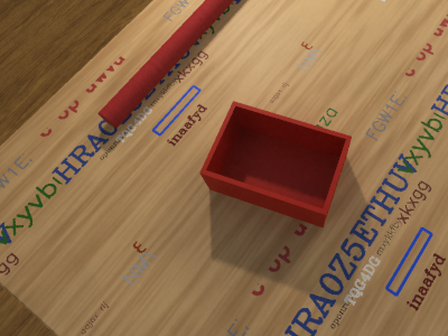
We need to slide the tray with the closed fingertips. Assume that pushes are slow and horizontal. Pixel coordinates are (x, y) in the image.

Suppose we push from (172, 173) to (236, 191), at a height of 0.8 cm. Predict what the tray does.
It slides, and turns counterclockwise by about 20° (seen from above).
